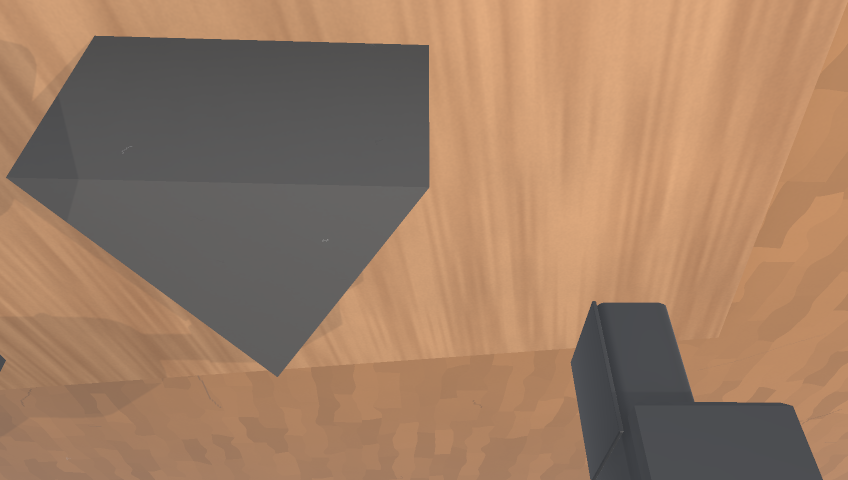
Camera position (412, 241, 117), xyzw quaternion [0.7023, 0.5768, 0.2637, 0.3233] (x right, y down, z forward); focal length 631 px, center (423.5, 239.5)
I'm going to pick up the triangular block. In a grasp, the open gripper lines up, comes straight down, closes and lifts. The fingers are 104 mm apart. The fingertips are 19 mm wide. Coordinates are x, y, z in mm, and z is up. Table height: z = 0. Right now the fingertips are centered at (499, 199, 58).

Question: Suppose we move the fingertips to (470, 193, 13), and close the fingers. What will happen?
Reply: It's held firmly, and lifts cleanly.
